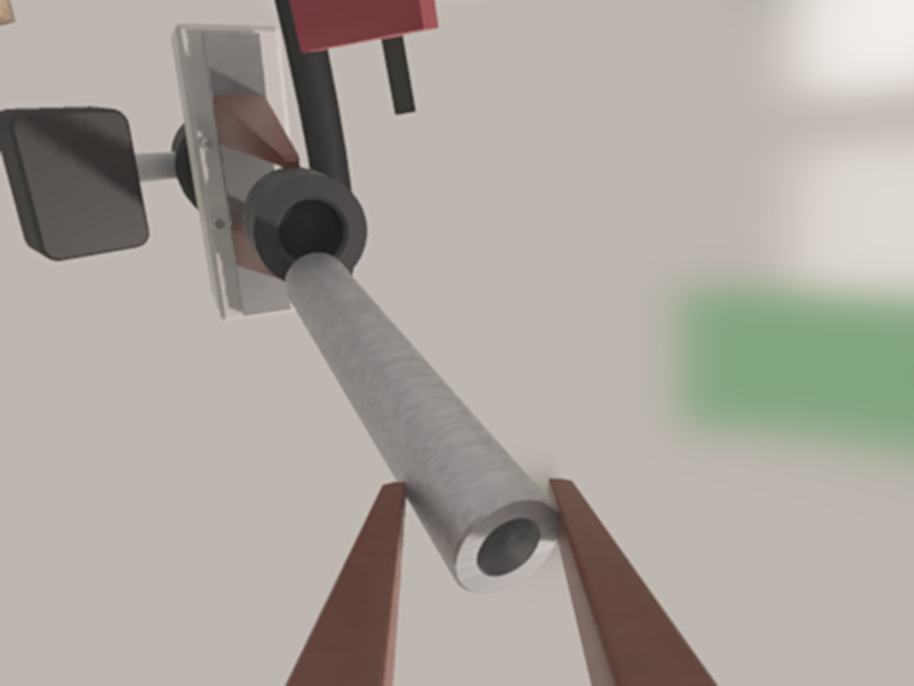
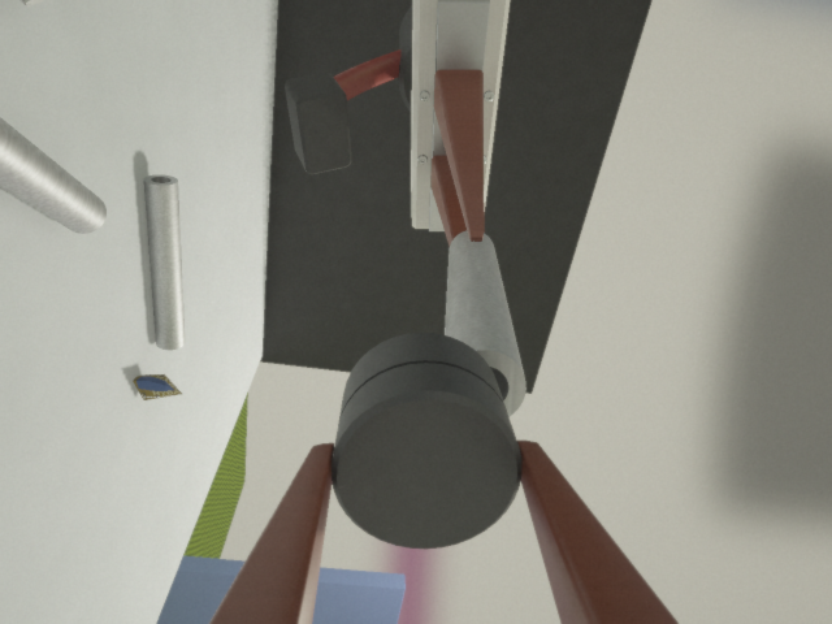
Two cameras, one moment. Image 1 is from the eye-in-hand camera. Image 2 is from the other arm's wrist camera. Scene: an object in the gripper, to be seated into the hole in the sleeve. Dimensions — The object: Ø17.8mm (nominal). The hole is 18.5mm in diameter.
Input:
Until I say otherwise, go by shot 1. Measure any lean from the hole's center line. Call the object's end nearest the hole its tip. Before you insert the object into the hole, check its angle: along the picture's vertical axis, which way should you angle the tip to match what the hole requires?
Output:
Down

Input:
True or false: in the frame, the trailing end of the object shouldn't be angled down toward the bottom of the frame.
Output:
True

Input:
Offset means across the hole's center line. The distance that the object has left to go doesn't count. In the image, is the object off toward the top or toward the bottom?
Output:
Bottom

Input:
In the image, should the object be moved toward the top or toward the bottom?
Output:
Top

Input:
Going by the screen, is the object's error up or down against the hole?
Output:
The error is down on the screen.
